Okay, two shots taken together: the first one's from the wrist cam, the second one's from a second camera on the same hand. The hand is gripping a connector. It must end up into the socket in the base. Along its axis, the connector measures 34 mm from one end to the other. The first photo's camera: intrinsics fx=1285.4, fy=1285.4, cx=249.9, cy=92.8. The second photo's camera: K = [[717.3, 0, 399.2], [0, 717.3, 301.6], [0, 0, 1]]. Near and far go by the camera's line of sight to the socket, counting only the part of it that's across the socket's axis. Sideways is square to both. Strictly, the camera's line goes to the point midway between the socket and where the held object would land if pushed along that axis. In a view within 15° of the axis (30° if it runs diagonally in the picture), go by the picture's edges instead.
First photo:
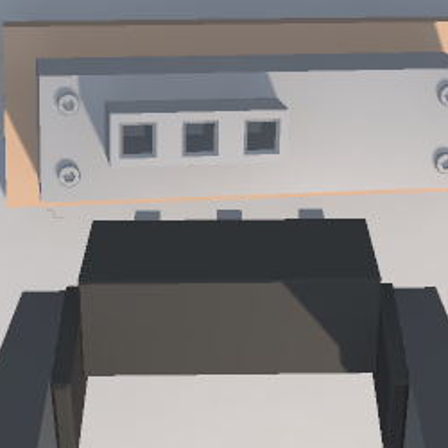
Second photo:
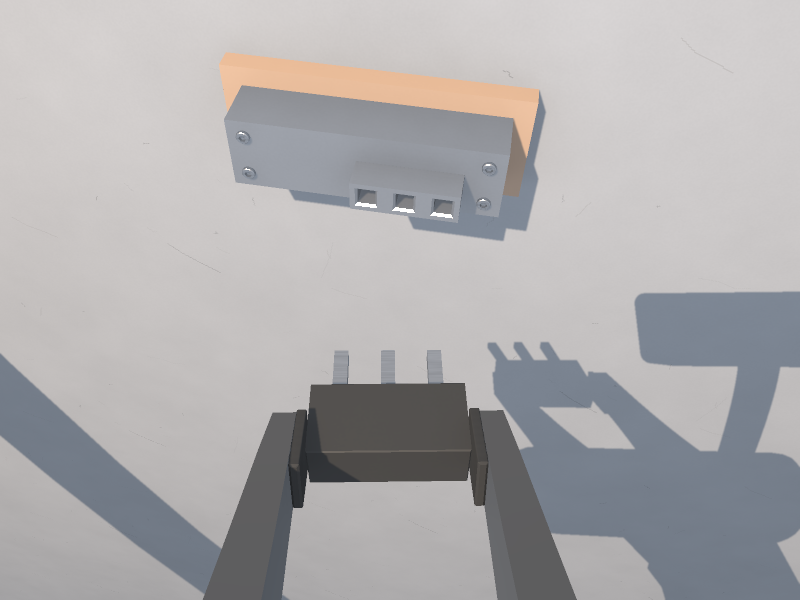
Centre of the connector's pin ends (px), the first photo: (229, 220)
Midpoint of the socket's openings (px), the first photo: (200, 138)
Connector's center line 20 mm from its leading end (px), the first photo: (229, 280)
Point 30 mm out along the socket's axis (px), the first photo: (228, 181)
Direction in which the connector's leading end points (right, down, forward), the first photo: [-0.02, -0.30, 0.95]
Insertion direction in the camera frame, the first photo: [-0.19, -0.21, 0.96]
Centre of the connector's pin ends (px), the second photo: (387, 354)
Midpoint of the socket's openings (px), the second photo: (404, 203)
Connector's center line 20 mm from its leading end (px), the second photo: (388, 417)
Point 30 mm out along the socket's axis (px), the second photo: (387, 274)
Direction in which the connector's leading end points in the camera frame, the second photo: [-0.02, -0.71, 0.70]
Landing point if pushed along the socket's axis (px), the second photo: (418, 209)
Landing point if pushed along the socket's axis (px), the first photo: (177, 130)
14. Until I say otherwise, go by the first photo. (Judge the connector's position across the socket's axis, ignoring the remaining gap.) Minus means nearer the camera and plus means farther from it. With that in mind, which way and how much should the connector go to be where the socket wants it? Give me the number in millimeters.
+3.7 mm
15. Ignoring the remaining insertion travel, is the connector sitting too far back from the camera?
No.
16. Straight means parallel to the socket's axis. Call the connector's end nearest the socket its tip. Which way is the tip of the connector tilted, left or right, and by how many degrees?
Right, 11 degrees
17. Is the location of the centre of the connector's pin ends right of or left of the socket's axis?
Left
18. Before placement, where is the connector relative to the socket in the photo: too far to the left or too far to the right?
It's too far to the left.
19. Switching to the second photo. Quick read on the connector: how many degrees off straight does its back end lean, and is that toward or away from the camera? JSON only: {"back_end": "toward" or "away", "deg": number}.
{"back_end": "toward", "deg": 6}
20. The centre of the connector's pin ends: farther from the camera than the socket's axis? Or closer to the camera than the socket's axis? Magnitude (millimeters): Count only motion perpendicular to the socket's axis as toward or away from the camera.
1.2 mm farther
